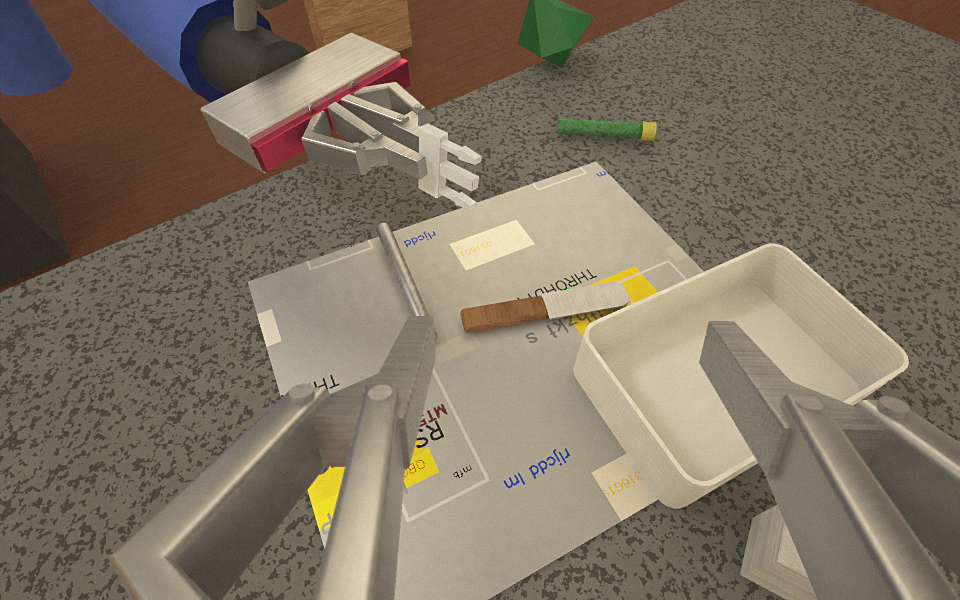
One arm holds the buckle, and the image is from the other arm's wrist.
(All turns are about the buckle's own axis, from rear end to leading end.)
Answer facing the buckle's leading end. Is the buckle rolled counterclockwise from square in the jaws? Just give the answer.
no
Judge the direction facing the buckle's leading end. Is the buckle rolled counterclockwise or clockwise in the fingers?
clockwise
